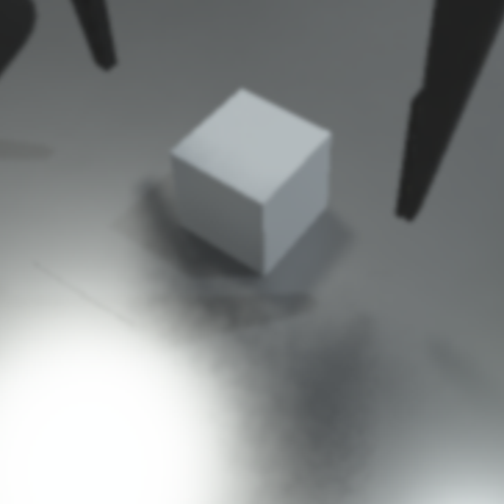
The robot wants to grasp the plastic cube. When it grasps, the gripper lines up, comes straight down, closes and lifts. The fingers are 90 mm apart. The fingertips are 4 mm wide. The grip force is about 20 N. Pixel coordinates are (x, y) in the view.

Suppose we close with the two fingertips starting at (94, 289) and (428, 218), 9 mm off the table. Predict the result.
It slips out as the fingers close.
